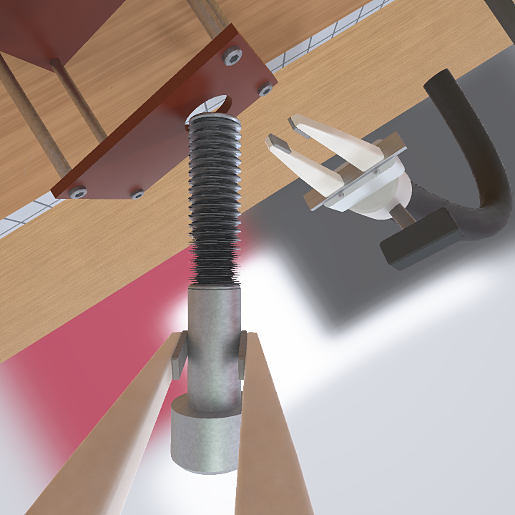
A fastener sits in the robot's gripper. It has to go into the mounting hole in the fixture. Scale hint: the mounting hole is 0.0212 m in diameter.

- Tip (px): [215, 121]
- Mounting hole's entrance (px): [208, 114]
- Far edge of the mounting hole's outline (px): [214, 123]
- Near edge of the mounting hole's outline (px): [201, 104]
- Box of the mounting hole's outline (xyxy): [184, 95, 232, 132]
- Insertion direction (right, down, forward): [-0.54, -0.84, 0.04]
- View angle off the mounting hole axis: 67°
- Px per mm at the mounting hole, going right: 2.6
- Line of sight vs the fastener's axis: 69°
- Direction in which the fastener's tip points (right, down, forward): [0.00, -1.00, 0.02]
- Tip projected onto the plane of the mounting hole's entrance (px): [207, 110]
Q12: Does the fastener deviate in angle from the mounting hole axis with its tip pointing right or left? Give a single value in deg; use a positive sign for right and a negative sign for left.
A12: 32
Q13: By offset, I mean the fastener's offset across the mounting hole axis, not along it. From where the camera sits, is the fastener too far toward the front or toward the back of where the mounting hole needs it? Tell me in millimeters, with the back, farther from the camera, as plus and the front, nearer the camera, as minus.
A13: -3 mm
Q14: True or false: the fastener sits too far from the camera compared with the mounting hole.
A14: False
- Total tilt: 32°
